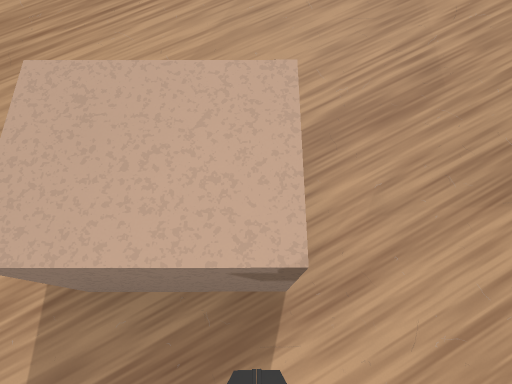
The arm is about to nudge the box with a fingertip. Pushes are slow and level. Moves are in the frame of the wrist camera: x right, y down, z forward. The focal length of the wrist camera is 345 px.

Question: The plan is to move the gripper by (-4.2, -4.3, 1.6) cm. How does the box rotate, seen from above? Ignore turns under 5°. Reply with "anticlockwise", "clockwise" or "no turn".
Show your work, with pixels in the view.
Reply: The push goes from (256, 377) to (141, 236).
In the view, it goes mostly up.
The center of mass is at (176, 194). Projected to the push's height, it's at (164, 176).
The push's line passes left of the center of mass.
Pushing up, left of the center of mass, turns it clockwise.
Answer: clockwise

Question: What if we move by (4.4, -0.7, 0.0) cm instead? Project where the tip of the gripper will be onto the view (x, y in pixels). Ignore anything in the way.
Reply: (393, 355)
